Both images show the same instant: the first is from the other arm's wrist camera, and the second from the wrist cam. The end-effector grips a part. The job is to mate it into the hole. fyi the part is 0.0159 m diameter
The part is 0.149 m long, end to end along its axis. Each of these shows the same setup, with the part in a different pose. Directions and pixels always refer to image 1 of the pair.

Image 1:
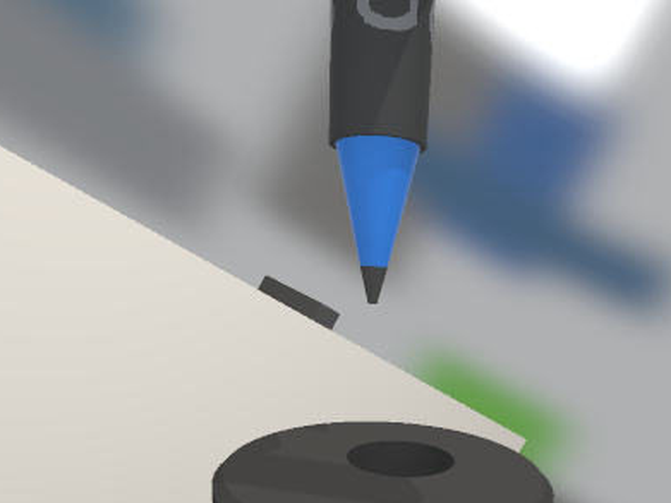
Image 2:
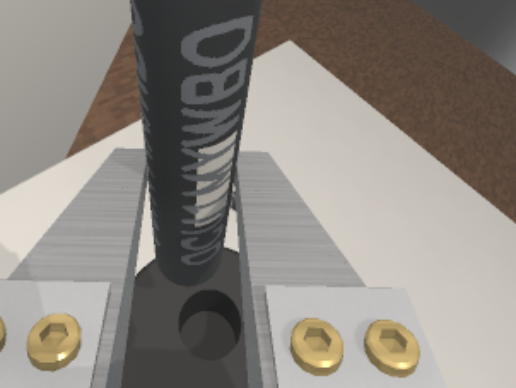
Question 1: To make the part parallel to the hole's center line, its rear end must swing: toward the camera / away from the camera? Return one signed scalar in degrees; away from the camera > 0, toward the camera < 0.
0
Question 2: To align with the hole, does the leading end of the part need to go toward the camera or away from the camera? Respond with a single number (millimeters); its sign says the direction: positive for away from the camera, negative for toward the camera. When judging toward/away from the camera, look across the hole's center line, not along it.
-4.6

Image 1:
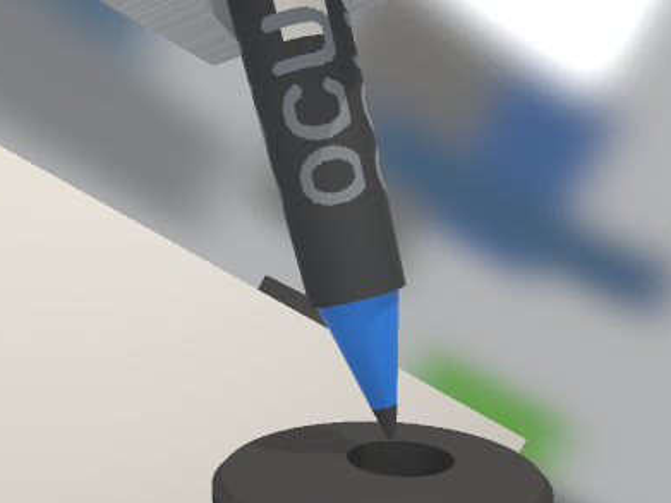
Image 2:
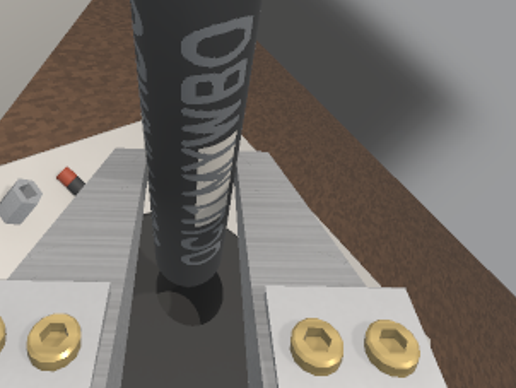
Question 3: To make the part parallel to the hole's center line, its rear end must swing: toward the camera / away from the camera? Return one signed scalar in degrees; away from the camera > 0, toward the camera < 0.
5
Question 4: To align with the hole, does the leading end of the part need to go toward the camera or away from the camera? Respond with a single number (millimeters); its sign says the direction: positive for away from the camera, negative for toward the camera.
0.4

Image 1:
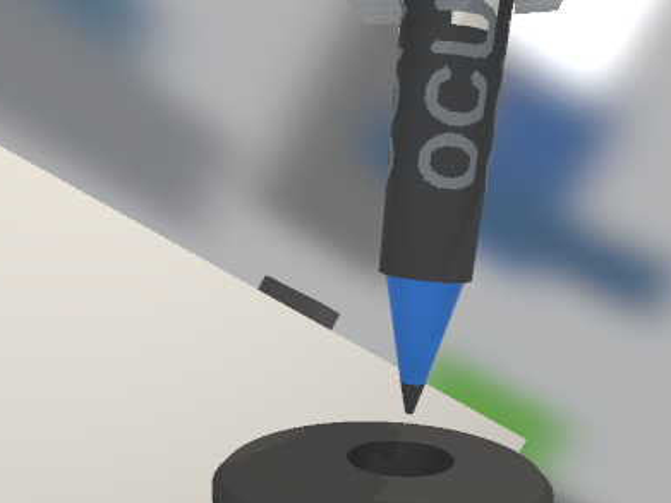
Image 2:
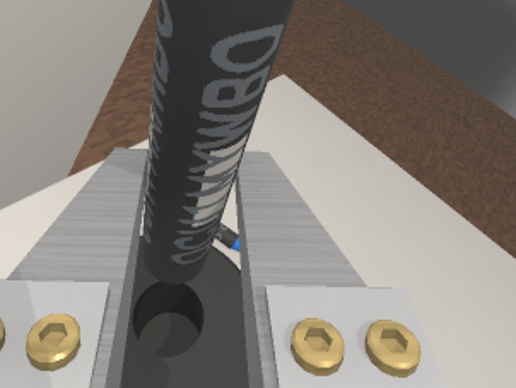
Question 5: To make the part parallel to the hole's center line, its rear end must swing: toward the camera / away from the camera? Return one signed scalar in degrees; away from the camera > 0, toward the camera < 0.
7
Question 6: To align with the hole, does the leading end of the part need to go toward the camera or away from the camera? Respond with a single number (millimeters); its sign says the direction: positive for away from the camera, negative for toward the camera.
-6.4

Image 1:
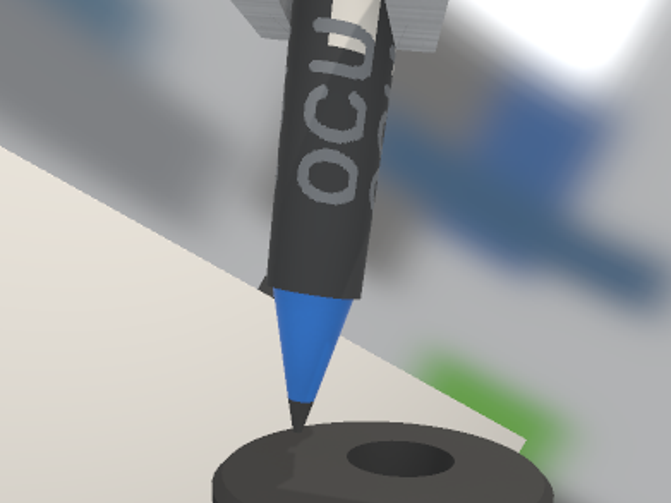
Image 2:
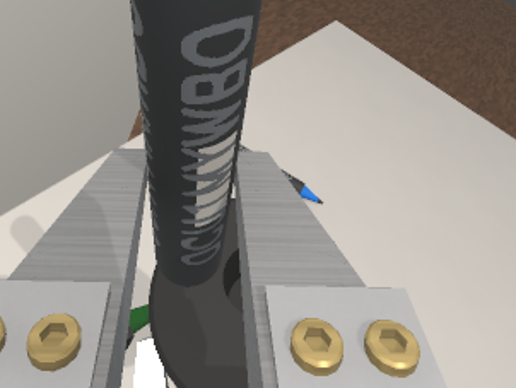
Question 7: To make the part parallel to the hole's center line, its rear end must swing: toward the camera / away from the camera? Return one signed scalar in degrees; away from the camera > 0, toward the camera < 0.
2
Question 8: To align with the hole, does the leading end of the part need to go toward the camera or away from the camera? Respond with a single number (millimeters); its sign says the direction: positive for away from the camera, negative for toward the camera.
-3.9

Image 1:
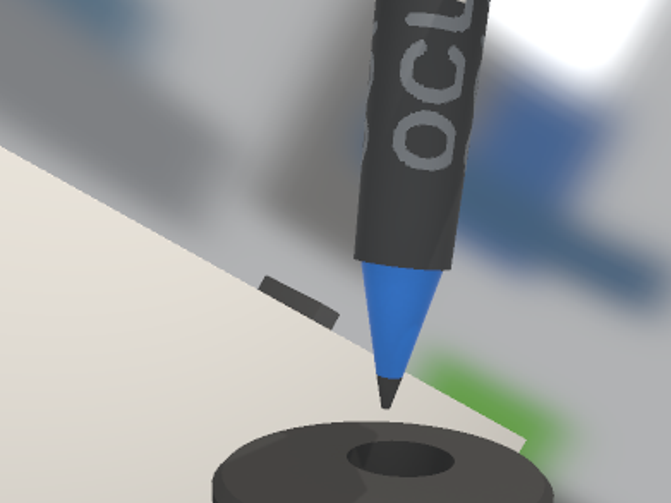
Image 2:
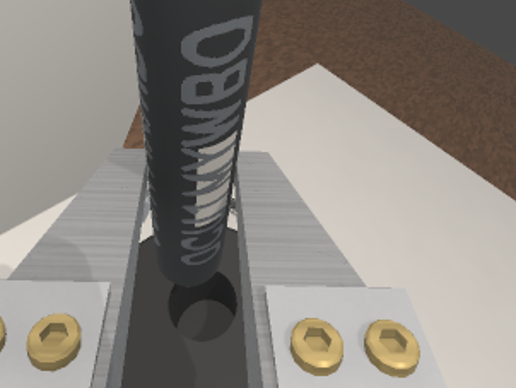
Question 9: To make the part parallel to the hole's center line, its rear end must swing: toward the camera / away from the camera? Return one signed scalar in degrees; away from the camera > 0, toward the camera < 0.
6
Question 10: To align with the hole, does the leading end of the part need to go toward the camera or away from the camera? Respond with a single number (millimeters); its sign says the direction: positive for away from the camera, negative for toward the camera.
-2.5

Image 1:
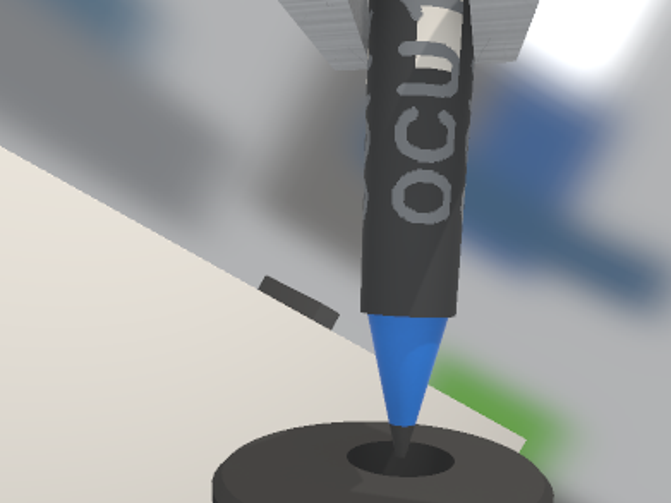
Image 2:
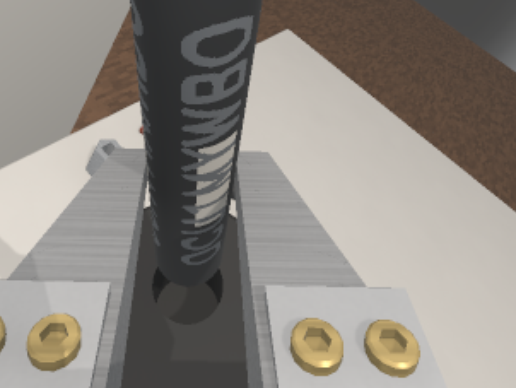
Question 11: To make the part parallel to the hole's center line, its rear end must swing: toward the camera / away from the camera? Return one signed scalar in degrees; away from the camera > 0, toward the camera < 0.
0
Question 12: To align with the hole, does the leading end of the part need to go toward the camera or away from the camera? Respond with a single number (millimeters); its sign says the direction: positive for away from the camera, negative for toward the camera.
0.0
